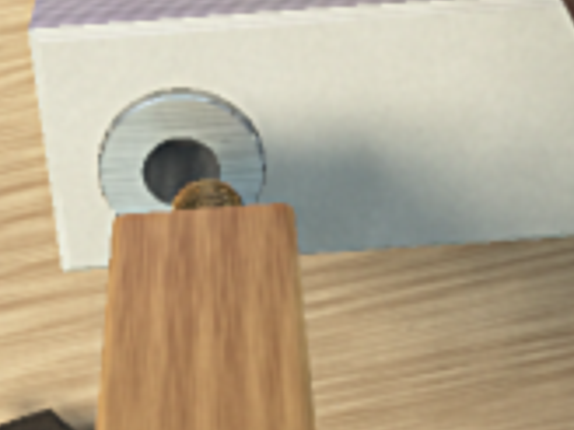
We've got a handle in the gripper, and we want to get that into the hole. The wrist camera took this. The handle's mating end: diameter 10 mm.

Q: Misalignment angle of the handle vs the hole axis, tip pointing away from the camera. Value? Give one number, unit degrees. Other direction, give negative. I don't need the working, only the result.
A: -1

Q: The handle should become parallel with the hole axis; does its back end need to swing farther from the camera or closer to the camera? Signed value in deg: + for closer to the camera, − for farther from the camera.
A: +1

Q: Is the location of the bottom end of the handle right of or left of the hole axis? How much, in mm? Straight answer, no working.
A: right, 4 mm

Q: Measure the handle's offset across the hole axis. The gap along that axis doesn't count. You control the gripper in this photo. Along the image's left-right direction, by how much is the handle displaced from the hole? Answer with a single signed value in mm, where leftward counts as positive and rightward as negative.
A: -4 mm

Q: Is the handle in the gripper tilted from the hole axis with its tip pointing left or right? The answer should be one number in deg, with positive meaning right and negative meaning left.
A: 0
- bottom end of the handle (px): [208, 209]
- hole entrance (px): [181, 172]
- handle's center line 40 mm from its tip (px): [211, 382]
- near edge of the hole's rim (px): [181, 137]
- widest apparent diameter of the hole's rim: 79 px
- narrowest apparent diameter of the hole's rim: 70 px
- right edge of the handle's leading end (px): [244, 209]
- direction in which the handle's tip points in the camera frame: [-0.03, -0.51, 0.86]
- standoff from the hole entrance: 11 mm
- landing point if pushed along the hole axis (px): [208, 172]
